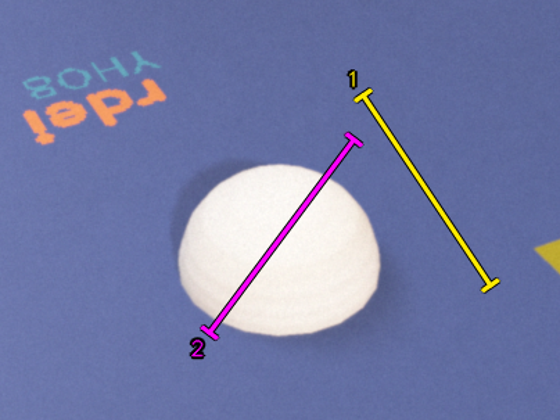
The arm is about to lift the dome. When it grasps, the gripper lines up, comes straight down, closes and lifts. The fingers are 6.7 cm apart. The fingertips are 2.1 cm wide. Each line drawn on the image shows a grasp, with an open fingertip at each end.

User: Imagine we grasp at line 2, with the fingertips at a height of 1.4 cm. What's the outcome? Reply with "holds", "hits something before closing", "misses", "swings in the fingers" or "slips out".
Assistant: slips out
